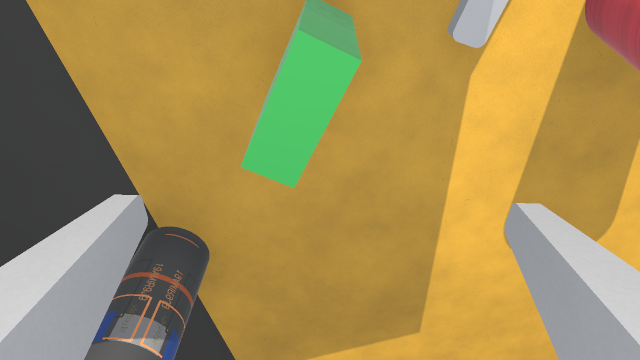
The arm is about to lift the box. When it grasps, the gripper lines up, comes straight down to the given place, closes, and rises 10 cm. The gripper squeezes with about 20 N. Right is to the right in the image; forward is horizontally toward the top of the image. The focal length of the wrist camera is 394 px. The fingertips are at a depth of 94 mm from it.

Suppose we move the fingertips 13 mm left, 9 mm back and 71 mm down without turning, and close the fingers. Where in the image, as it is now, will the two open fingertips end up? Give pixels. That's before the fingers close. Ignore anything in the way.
[187, 117] and [403, 121]

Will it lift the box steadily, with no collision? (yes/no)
no

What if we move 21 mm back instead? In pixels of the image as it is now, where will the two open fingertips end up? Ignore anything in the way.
[164, 269] and [487, 277]
